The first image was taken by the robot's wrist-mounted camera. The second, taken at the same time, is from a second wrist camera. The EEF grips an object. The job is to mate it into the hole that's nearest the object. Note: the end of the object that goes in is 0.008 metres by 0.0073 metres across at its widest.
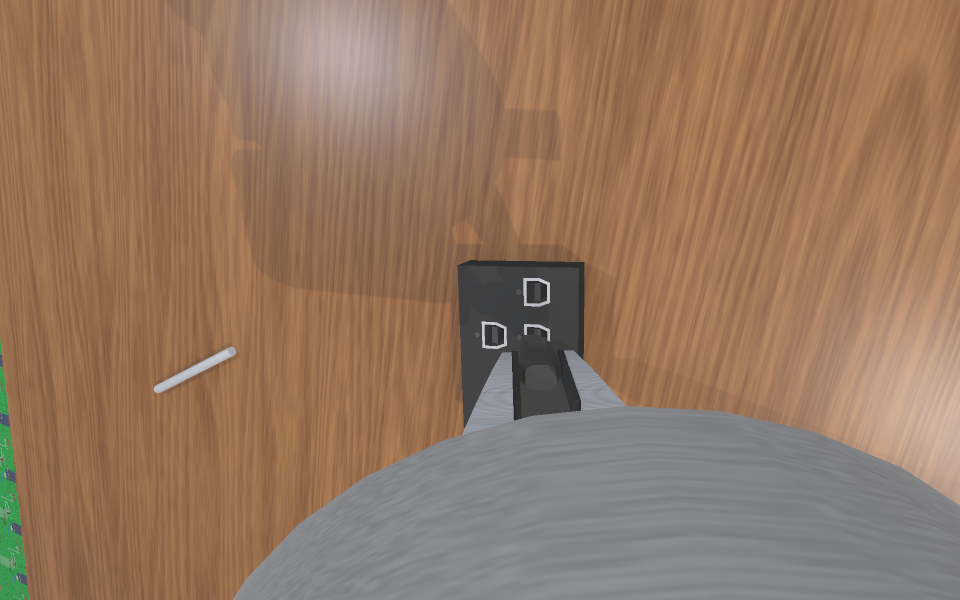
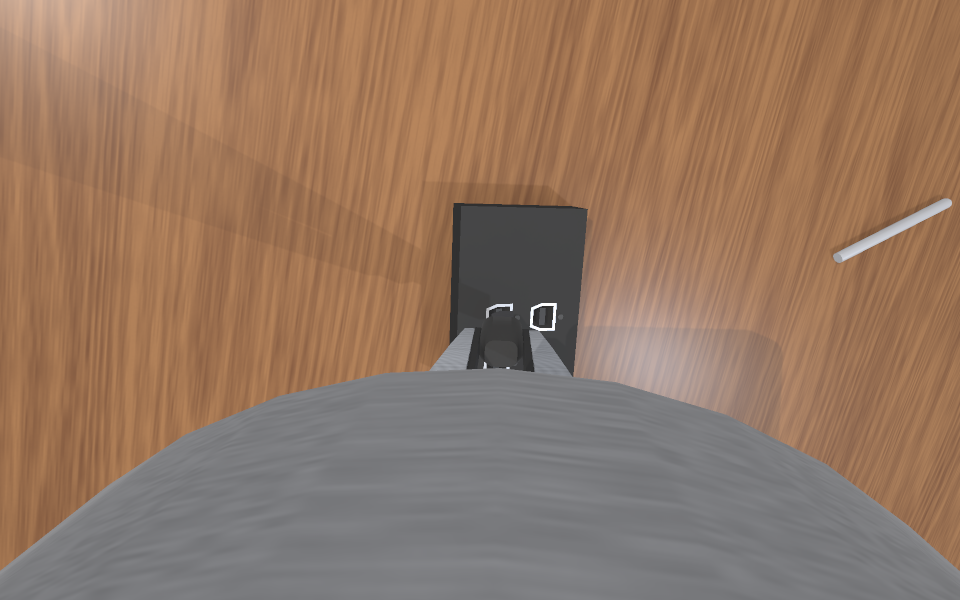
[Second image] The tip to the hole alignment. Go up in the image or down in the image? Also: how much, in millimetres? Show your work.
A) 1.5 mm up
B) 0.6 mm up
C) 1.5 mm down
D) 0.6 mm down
Tip at (502, 322), hole at (499, 318)
Gap along the axis ≈ 6.9 mm
Pushed straight in, it lands at (496, 316)
Its miss has a component of 1.7 px up in the image
Scale that way ≈ 2.74 px/mm
Offset = 1.7 / 2.74 = 0.6 mm
So: D

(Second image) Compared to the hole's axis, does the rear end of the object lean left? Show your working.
Tip at (502, 322)
30 mm back along its center line: (501, 351)
If it were straight, that would be at (530, 351)
The difference has a component of 28.1 px left
At about 3.37 px/mm, that's 28.1 / 3.37 = 8.3 mm
Its rear end leans asin(8.3 / 30) = 16° that way, so its tip points right
So: Yes
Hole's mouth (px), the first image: (537, 338)
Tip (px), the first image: (535, 345)
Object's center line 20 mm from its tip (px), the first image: (538, 363)
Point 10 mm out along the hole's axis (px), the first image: (530, 346)
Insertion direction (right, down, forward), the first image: [0.32, -0.21, 0.92]
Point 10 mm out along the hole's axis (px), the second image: (507, 326)
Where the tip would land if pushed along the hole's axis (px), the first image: (539, 340)
